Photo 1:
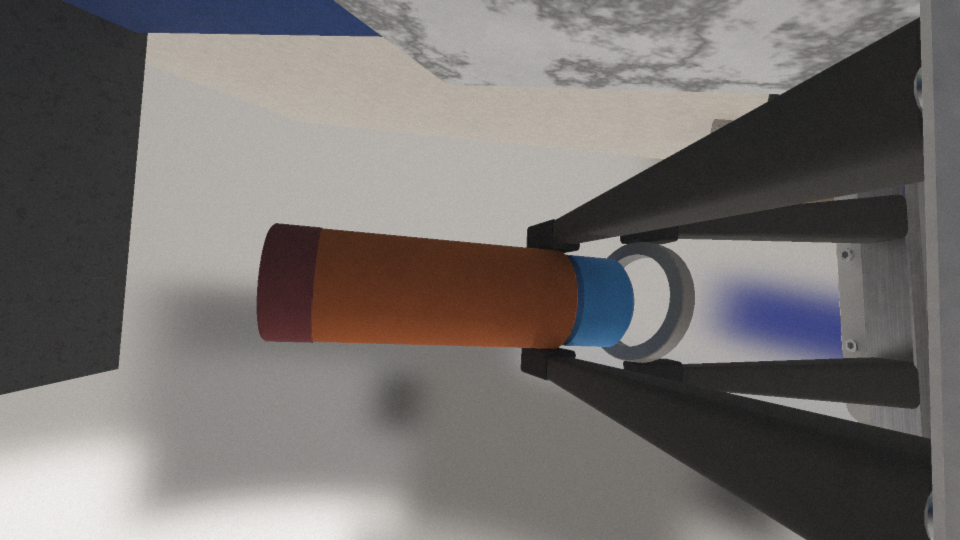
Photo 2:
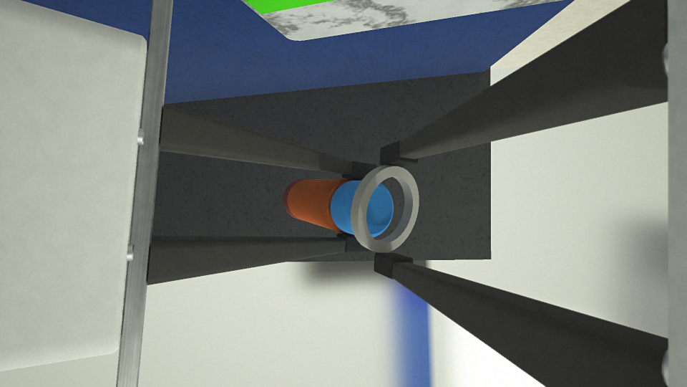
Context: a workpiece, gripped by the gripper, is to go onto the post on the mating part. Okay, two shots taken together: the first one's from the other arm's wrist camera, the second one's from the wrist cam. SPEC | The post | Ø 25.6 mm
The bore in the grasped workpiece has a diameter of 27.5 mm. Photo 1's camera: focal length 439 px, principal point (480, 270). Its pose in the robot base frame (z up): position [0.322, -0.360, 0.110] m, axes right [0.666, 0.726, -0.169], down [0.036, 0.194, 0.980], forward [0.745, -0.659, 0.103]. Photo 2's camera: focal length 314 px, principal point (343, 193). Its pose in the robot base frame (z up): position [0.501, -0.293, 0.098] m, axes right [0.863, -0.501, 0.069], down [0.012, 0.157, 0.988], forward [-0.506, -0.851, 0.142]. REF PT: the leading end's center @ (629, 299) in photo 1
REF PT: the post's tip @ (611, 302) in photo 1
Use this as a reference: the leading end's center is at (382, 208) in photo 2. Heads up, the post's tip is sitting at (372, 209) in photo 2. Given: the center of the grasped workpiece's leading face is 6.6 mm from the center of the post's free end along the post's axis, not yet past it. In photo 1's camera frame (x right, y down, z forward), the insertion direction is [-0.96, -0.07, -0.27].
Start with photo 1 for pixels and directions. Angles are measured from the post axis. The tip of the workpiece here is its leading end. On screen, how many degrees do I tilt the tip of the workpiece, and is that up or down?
6.9°, down
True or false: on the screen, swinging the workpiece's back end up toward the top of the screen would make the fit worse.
False
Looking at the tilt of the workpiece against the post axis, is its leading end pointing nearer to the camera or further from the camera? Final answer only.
Nearer
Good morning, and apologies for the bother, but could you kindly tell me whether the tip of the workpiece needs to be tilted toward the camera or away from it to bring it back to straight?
Away
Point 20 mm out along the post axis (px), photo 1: (669, 306)
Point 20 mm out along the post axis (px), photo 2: (400, 213)
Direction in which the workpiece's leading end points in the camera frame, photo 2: [-0.63, -0.16, 0.76]
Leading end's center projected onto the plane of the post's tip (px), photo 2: (374, 206)
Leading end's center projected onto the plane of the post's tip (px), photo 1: (610, 298)
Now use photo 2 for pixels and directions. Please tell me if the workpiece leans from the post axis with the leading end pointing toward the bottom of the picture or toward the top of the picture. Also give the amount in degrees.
Up, 5.8°
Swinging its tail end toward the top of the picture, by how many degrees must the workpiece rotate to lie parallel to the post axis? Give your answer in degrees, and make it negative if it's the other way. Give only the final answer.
5.8
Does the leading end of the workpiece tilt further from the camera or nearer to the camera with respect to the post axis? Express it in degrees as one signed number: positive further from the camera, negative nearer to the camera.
-13.2
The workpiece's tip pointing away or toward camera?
toward
